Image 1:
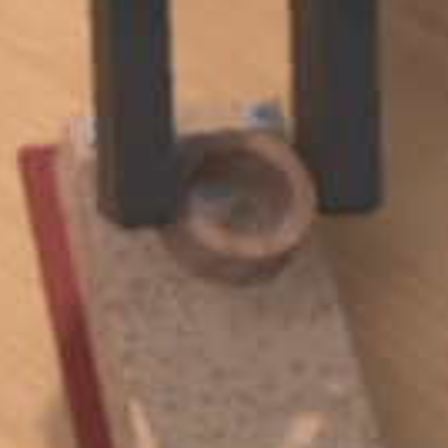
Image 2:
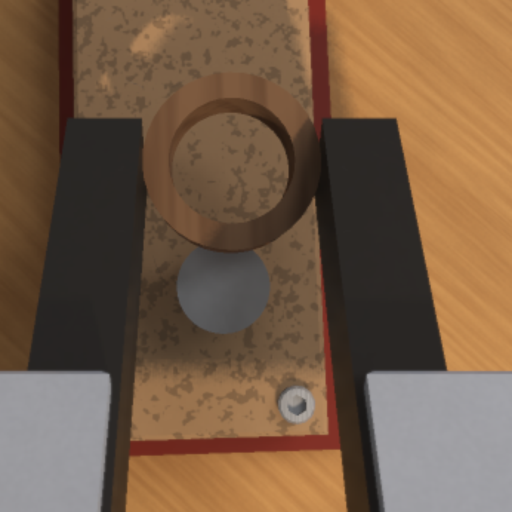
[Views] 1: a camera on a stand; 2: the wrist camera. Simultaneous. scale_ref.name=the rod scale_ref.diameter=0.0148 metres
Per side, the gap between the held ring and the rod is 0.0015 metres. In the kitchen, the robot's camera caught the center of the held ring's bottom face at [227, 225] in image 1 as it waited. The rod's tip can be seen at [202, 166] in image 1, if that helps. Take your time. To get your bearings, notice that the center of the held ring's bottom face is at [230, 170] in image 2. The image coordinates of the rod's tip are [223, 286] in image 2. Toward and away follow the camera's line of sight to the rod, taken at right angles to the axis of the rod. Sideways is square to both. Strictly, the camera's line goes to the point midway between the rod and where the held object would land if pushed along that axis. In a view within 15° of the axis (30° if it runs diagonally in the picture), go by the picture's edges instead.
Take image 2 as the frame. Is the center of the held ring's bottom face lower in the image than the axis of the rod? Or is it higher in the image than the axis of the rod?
Higher

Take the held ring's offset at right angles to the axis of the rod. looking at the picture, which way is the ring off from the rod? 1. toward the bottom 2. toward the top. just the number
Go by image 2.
2

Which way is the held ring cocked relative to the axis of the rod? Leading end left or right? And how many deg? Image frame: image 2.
0°
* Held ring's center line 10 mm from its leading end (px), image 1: [239, 195]
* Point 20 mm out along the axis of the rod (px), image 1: [226, 105]
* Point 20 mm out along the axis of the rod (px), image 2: [224, 285]
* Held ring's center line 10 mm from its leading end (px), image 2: [231, 161]
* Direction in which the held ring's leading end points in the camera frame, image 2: [0.00, 0.14, 0.99]
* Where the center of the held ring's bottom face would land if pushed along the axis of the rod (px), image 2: [229, 176]
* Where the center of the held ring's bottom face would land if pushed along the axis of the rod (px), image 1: [216, 249]

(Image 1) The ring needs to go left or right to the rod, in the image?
Left

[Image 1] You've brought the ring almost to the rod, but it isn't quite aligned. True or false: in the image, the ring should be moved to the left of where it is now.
True
